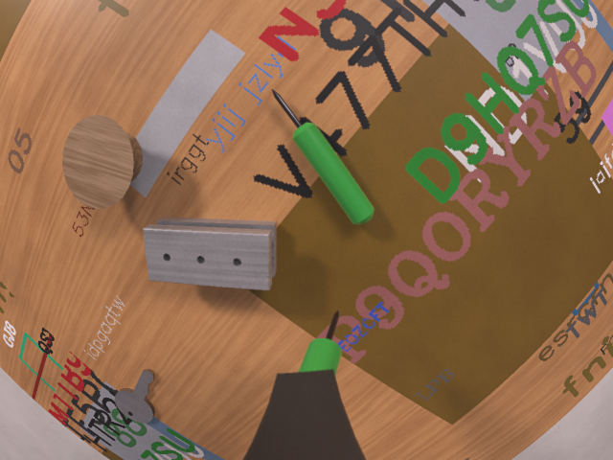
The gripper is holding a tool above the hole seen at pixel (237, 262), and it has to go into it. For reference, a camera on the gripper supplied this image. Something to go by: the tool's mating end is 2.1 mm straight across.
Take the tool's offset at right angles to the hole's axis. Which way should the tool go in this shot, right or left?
It should go left.
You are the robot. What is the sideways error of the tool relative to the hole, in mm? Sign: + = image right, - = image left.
+38.1 mm
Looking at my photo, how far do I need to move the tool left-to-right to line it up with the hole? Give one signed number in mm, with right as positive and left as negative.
-38.1 mm
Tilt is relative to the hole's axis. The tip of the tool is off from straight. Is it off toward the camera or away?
toward
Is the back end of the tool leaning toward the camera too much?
No
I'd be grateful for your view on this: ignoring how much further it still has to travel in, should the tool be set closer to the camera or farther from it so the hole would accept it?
closer
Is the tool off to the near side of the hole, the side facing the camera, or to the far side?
far
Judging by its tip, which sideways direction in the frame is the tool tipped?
Right
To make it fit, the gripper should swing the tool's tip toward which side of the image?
Left
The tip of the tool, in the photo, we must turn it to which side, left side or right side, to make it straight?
left
